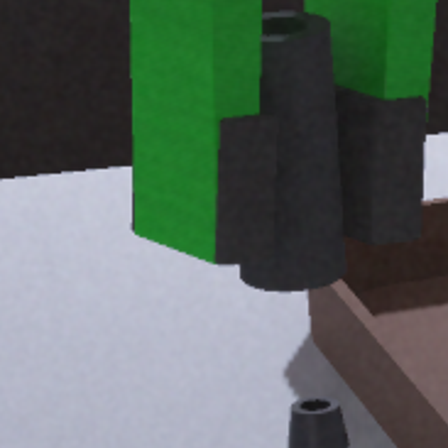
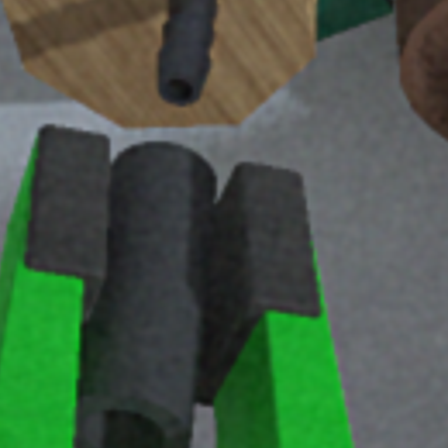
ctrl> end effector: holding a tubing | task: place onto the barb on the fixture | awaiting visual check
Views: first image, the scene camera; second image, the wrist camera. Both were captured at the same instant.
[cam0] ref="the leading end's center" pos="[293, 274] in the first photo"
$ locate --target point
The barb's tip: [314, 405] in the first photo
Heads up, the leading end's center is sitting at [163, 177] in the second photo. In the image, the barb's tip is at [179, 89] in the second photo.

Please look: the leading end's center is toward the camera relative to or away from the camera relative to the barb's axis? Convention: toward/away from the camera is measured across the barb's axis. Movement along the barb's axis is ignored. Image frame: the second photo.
toward
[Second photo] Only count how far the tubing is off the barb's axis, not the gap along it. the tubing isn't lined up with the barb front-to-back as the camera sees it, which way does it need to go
back, away from the camera
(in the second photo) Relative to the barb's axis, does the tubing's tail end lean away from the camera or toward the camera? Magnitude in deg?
away, 1°
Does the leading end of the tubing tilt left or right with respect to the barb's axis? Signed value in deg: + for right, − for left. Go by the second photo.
0
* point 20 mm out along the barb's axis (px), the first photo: [303, 268]
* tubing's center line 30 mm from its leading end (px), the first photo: [278, 63]
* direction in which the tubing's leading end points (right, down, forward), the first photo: [0.05, 0.91, 0.40]
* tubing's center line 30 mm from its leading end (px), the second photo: [130, 389]
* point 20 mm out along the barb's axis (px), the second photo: [162, 194]
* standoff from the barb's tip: 18.8 mm
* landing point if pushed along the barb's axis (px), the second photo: [179, 80]
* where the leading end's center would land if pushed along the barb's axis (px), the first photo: [304, 402]
